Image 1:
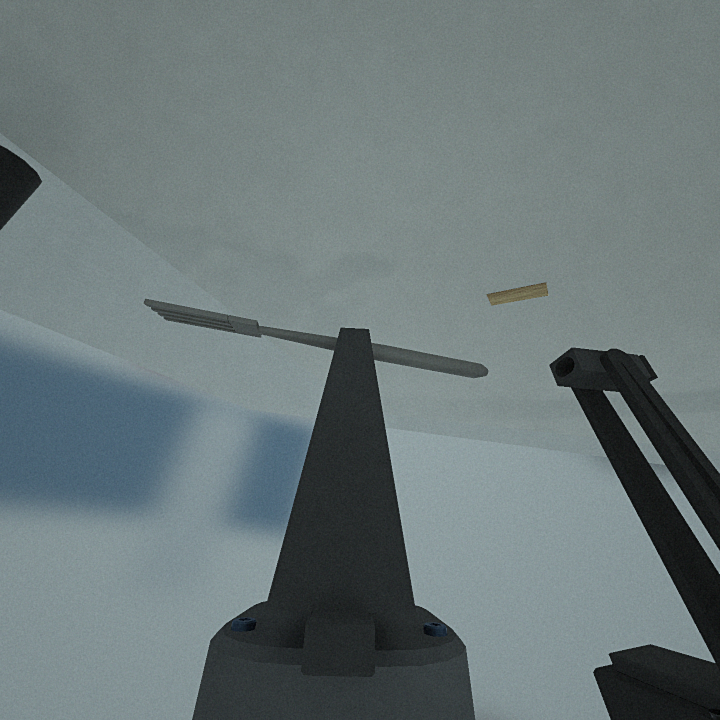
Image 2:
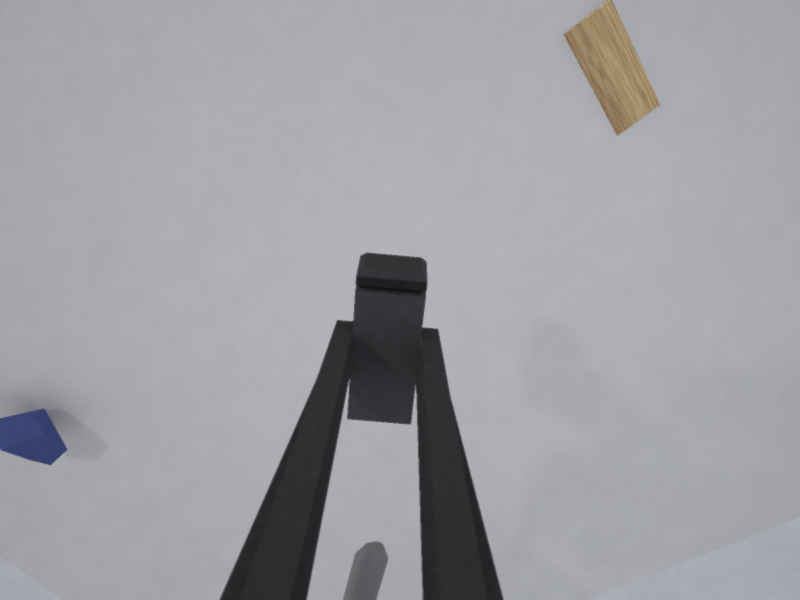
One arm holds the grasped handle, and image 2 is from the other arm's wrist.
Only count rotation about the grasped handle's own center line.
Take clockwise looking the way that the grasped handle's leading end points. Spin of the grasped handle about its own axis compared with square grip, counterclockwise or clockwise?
clockwise
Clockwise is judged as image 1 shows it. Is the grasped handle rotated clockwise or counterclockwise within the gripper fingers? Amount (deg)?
22 degrees clockwise
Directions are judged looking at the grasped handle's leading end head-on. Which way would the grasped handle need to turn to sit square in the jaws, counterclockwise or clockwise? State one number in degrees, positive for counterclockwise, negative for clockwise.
-22
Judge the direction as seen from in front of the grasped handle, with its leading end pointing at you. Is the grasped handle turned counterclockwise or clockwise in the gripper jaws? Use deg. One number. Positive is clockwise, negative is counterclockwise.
-22
